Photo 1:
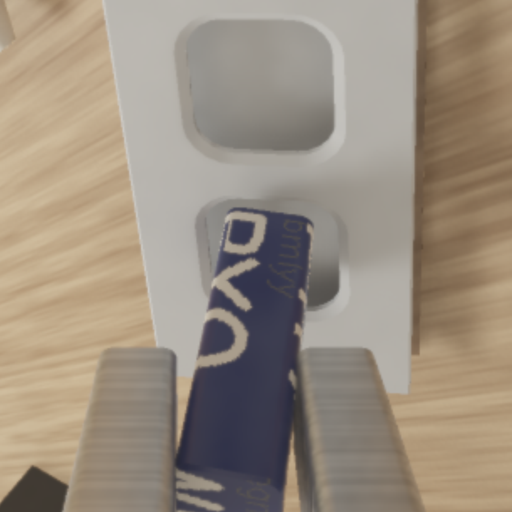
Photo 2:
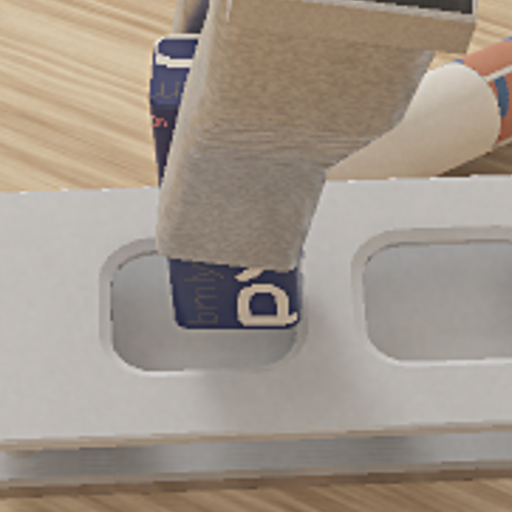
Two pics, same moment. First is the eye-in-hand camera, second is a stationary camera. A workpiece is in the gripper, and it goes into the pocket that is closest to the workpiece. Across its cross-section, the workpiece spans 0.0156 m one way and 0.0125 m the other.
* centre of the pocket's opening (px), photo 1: (272, 260)
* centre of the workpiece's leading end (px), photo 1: (268, 246)
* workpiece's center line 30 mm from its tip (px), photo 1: (238, 439)
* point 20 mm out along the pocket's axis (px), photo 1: (259, 375)
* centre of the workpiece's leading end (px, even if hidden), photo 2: (240, 293)
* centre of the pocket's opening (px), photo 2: (202, 304)
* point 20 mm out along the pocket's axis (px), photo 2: (199, 197)
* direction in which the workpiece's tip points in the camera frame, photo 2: [0.03, 0.67, 0.75]
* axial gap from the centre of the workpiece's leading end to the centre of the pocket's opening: 0.2 cm
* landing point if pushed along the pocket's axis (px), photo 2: (240, 301)
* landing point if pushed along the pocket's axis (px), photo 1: (270, 238)
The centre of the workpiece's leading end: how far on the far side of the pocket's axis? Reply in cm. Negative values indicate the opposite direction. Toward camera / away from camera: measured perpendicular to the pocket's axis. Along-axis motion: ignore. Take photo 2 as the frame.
0.0
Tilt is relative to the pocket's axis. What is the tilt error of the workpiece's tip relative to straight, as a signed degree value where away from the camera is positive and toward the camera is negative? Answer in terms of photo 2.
-2°
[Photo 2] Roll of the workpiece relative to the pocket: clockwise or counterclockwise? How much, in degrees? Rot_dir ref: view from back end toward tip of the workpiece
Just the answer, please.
clockwise, 5°
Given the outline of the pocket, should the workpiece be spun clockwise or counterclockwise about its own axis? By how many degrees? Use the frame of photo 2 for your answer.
counterclockwise, 5°
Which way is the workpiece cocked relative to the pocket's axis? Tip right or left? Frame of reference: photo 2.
right
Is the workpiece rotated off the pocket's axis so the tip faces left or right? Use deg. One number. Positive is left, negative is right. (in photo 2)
-3
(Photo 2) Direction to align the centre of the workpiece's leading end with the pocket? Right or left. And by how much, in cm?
left, 0.5 cm
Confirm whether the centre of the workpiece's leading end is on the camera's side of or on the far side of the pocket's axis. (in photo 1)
camera's side
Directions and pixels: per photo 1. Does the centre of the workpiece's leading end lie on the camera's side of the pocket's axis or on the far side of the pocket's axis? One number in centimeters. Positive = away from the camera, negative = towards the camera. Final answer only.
-0.5
